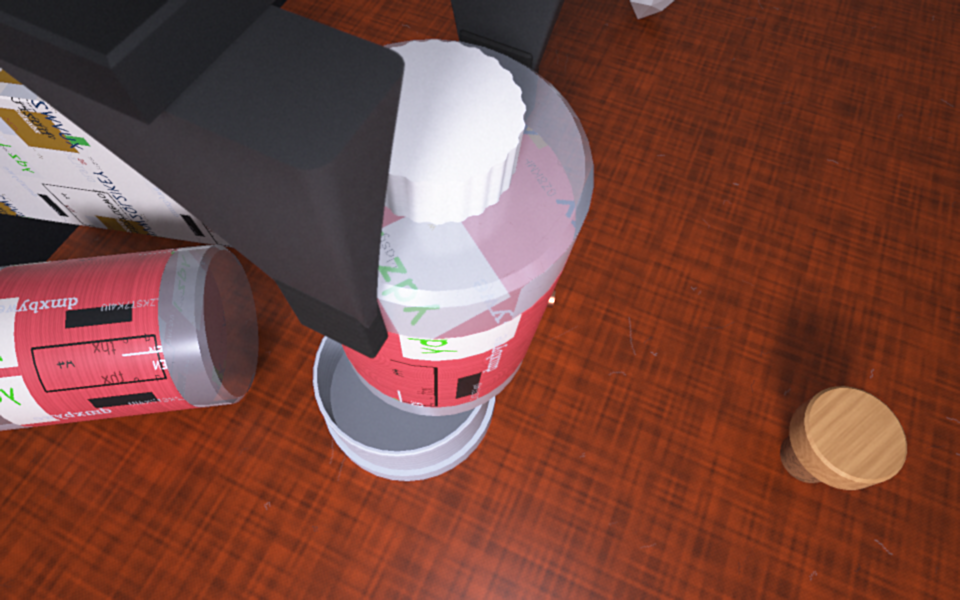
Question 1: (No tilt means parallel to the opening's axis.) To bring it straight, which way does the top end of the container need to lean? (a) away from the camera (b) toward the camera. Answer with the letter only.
a
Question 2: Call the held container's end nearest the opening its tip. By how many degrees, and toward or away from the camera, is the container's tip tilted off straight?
6 degrees, away from the camera.
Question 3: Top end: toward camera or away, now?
toward
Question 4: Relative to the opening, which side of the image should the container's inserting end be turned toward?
Right
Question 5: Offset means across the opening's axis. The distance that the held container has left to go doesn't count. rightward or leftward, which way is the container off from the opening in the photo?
rightward
